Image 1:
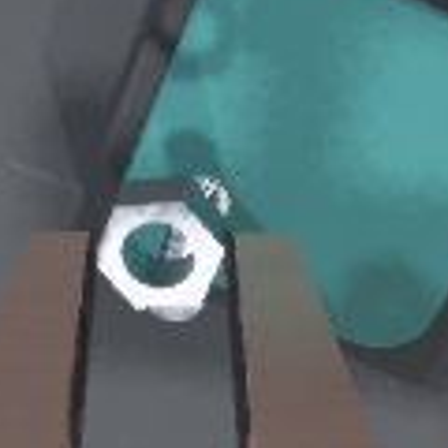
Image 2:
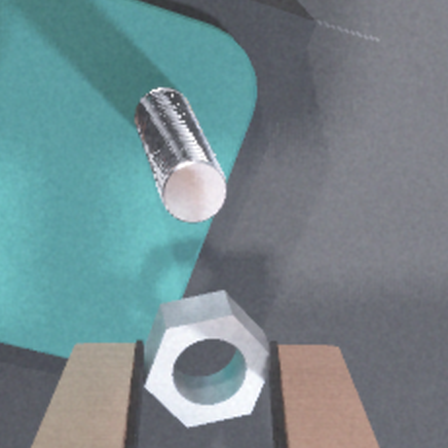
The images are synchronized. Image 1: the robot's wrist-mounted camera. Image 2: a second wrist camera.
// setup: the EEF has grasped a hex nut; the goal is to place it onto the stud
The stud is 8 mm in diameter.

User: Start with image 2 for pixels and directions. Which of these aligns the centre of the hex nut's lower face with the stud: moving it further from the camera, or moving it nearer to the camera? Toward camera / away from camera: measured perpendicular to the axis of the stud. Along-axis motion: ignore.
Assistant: Nearer
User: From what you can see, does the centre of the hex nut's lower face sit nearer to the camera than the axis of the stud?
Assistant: No
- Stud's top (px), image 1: (173, 296)
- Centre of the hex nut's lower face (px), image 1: (166, 226)
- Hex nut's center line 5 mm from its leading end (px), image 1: (160, 248)
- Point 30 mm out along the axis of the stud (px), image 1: (127, 436)
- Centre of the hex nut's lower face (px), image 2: (201, 344)
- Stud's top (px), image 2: (194, 193)
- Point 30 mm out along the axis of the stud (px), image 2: (242, 309)
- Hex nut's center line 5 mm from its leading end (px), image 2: (207, 364)
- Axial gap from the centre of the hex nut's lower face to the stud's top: 10 mm
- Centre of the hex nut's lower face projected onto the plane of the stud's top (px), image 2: (189, 307)
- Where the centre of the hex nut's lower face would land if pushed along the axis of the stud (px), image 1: (180, 190)
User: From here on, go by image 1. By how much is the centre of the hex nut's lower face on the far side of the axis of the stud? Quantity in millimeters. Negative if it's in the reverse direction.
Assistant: -15
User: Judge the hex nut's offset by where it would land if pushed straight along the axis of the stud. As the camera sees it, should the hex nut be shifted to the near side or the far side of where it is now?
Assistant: the far side
